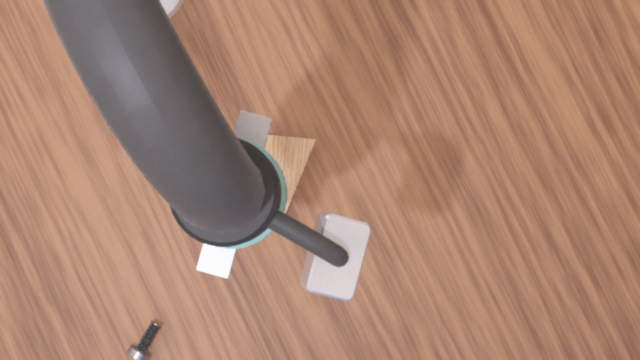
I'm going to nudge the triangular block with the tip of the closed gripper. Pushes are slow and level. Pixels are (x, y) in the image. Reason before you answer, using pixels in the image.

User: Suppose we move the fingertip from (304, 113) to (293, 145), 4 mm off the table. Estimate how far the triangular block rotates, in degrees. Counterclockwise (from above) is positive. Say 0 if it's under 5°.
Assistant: Center of mass: (286, 167)
Looking along the push, its line passes 1 mm right of the center of mass.
That leaves almost no lever to turn it.
Answer: 0
